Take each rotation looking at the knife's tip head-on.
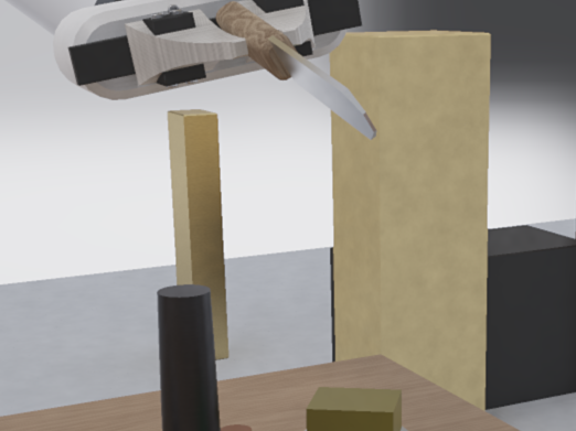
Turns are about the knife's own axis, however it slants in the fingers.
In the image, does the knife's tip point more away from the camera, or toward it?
Toward
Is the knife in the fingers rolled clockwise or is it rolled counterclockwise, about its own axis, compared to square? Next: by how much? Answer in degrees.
25.0° counterclockwise
